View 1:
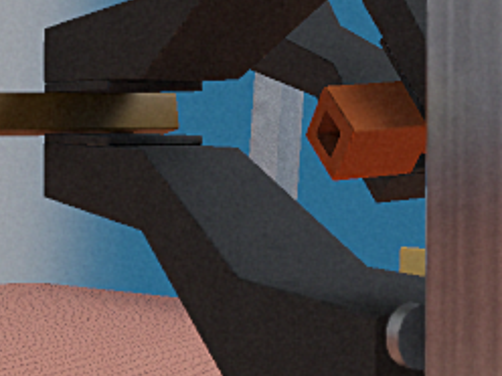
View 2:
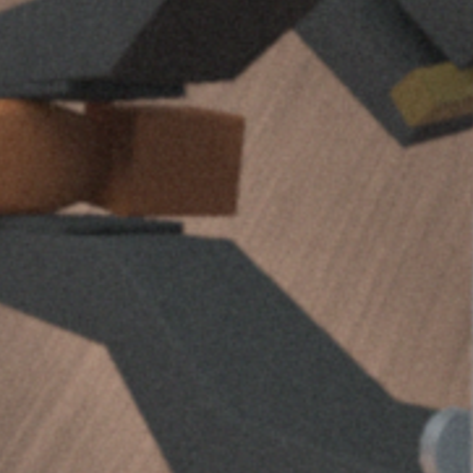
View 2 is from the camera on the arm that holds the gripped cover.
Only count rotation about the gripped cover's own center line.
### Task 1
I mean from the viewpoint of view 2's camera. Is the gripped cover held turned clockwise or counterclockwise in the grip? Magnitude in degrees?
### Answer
clockwise, 7°
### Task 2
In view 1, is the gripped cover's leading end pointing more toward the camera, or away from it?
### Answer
toward
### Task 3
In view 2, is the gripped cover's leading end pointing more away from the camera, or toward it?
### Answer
away
